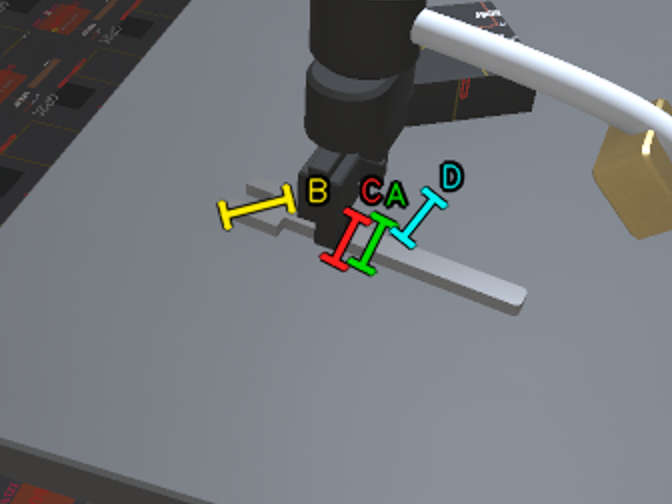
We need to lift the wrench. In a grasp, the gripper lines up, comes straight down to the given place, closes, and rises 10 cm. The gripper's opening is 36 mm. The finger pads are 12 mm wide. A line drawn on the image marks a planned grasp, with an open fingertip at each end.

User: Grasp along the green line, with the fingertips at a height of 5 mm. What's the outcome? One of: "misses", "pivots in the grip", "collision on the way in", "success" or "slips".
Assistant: success
